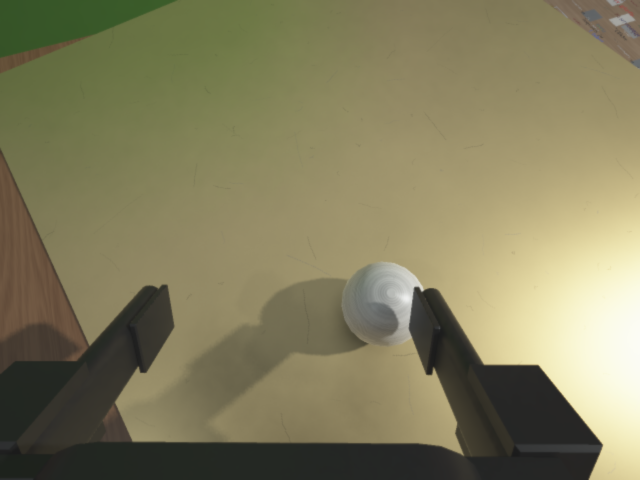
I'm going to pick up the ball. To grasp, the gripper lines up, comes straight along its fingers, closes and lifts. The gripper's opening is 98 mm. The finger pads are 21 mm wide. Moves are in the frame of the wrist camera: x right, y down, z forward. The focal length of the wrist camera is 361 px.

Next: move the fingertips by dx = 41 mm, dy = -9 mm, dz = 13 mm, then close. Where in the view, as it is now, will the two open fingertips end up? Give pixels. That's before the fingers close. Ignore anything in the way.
(275, 280) and (495, 282)

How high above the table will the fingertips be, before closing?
41 mm

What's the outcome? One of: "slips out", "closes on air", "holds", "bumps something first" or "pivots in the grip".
slips out

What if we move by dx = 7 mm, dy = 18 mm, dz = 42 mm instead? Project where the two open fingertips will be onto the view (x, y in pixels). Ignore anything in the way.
(217, 325) and (404, 326)

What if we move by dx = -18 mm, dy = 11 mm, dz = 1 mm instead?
(128, 331) and (366, 333)
